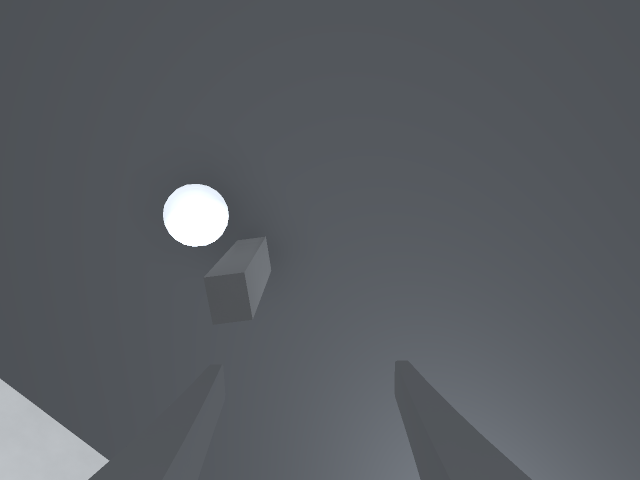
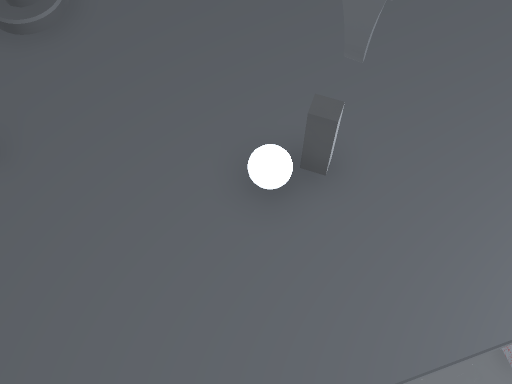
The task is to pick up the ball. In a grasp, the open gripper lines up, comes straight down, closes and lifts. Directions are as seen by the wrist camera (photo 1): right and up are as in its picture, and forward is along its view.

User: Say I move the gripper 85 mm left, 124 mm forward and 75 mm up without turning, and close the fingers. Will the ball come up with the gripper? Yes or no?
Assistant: Yes
